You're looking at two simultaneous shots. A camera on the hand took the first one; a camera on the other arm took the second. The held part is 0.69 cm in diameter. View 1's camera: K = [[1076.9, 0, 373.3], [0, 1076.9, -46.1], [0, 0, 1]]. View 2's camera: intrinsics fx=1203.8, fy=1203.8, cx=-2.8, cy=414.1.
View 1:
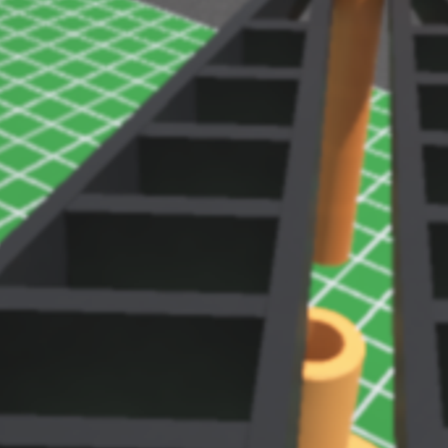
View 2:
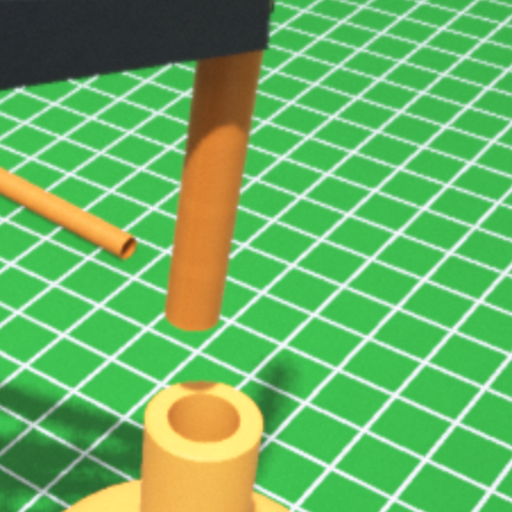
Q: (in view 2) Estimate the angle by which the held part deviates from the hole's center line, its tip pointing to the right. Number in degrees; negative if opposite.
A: -2.6
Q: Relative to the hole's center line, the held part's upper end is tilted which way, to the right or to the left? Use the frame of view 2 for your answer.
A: Right
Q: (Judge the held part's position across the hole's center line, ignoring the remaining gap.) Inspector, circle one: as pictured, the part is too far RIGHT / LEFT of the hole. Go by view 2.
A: Left
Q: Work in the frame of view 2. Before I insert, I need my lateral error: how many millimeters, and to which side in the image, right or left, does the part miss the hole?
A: 2.7 mm, left
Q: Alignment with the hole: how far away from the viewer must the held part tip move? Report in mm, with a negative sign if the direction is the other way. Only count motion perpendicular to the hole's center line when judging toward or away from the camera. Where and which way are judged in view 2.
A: -0.3
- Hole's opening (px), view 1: [312, 340]
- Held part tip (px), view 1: [325, 252]
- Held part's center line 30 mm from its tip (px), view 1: [351, 56]
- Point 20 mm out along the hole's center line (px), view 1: [329, 225]
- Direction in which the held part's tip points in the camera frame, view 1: [-0.13, 0.95, 0.28]
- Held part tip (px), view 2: [192, 313]
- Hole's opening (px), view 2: [203, 417]
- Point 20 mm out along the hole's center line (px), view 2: [215, 299]
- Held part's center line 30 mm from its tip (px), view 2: [224, 94]
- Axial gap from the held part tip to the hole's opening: 17.3 mm
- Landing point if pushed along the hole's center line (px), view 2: [183, 414]
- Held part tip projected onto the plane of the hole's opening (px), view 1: [310, 352]
